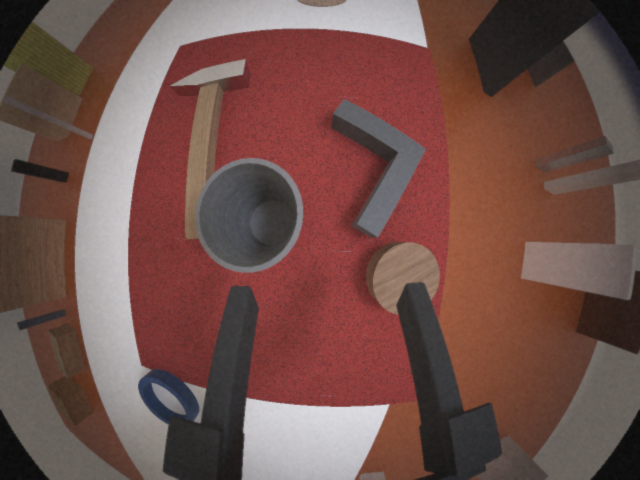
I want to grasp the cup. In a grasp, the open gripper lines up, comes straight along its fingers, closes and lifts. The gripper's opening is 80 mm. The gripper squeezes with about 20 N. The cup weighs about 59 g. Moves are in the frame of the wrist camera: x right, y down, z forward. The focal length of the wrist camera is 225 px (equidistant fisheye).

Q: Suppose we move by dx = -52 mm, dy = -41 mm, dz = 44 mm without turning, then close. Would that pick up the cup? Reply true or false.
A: true

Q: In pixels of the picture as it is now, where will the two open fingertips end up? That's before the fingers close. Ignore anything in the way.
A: [208, 227] and [309, 225]

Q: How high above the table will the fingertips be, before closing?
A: 59 mm
